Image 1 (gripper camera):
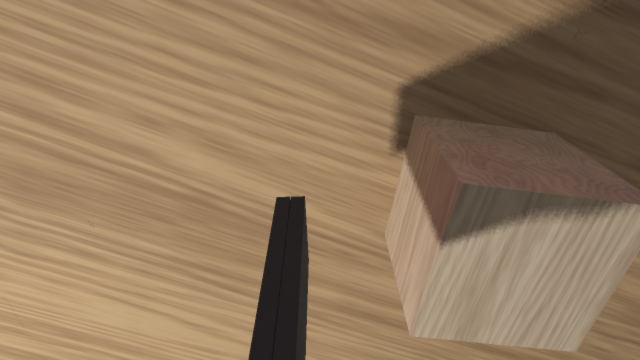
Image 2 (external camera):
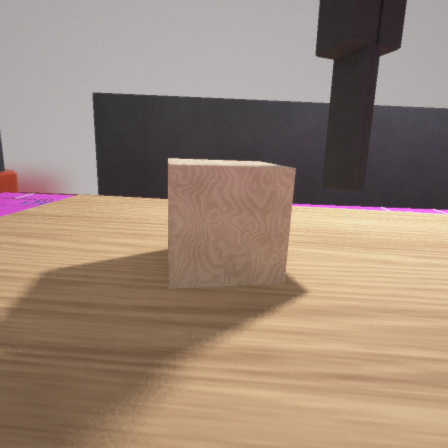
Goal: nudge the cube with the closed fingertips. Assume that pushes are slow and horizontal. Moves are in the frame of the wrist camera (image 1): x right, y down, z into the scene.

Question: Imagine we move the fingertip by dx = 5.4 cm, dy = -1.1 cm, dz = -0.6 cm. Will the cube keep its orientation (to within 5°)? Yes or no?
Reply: No

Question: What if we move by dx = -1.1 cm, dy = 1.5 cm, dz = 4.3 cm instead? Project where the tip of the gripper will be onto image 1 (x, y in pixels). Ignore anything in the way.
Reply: (272, 251)

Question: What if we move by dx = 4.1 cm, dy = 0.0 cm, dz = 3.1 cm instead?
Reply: (405, 218)
